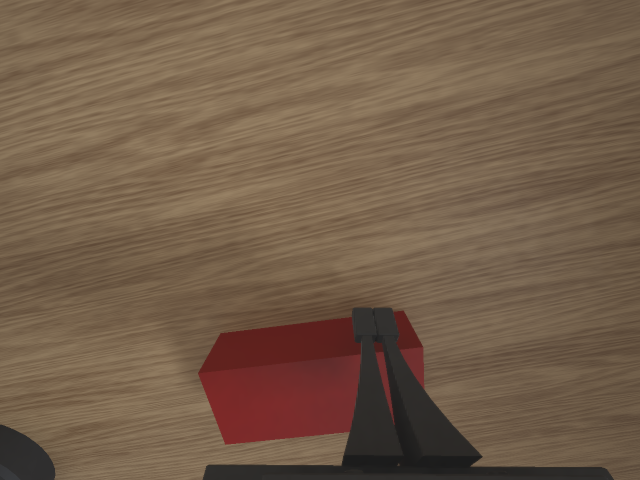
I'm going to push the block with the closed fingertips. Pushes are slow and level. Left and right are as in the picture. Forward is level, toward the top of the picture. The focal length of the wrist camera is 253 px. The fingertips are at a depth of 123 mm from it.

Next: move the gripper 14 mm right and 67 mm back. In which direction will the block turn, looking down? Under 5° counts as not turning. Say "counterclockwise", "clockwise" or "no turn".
clockwise

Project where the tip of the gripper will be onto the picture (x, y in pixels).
(388, 412)

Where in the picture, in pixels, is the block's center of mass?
(316, 376)

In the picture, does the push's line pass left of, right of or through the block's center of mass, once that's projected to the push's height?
Right of it

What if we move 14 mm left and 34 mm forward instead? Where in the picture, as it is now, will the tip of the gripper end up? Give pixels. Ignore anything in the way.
(346, 246)

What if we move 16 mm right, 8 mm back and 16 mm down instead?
(394, 307)

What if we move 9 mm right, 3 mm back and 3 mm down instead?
(388, 312)

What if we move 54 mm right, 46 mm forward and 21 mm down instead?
(475, 210)

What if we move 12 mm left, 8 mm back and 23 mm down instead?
(342, 299)
